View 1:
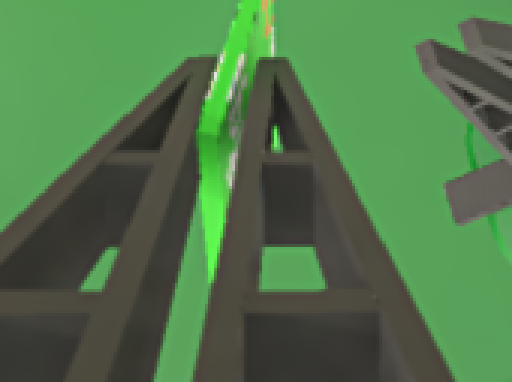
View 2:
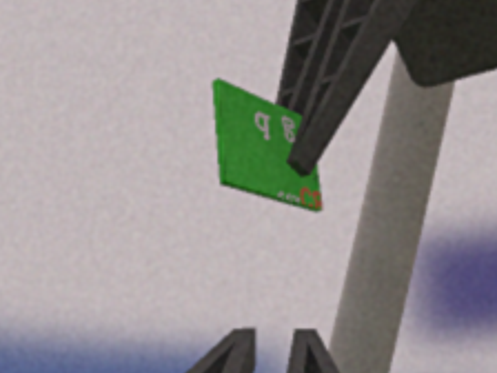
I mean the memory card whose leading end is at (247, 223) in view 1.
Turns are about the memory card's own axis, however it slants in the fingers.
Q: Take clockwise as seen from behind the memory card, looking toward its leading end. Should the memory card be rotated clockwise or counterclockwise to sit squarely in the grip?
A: Counterclockwise

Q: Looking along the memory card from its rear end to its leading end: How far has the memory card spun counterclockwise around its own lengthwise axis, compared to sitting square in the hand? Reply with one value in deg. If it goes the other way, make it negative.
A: -9

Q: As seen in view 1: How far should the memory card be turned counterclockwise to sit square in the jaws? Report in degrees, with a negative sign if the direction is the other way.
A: 9
